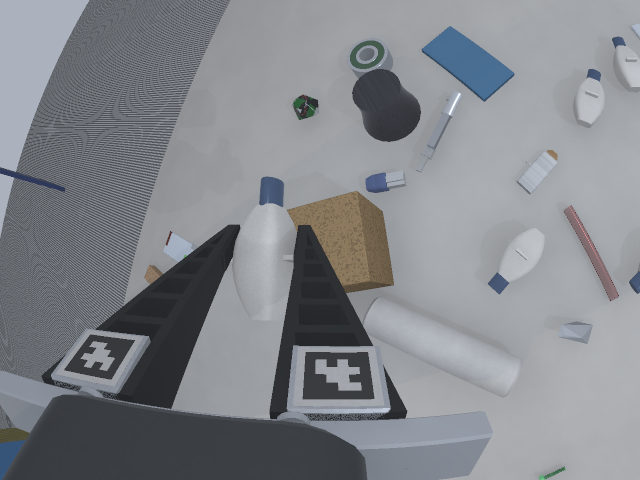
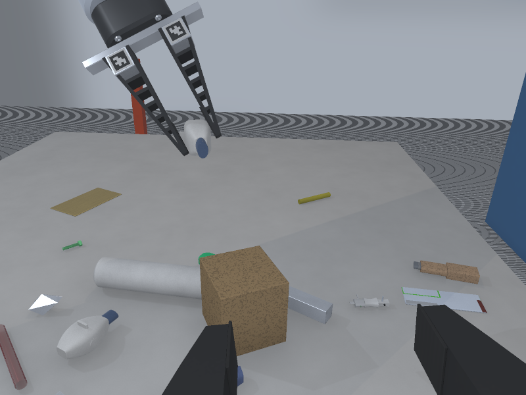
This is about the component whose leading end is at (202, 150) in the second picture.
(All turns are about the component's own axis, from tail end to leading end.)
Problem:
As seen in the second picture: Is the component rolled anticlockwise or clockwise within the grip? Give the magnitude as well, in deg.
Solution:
26° clockwise
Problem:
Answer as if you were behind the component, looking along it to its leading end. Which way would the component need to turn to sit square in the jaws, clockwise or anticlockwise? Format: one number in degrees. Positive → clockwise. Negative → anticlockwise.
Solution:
26
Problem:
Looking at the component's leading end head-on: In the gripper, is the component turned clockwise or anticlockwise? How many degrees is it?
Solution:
26° clockwise
